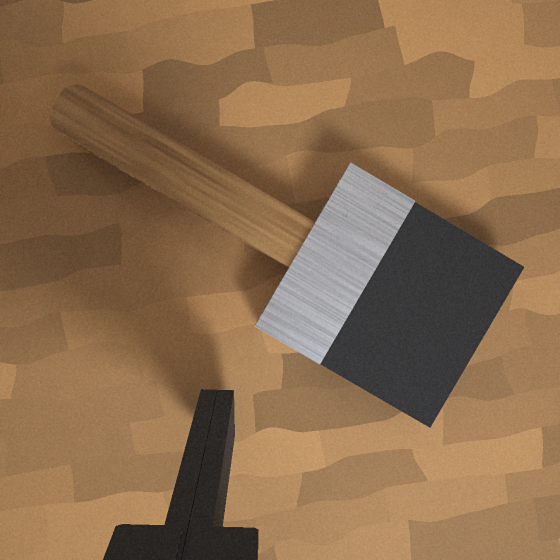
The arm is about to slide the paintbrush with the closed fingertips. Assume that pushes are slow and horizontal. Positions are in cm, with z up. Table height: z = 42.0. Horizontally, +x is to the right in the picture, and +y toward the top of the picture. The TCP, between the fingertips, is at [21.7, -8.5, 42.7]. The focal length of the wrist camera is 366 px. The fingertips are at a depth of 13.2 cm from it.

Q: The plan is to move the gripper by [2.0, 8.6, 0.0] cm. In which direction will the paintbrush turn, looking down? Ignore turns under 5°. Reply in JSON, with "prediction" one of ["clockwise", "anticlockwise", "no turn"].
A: {"prediction": "clockwise"}

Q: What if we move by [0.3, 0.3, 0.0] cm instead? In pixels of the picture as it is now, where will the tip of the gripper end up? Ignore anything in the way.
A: [227, 406]

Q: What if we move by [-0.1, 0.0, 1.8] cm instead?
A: [206, 434]
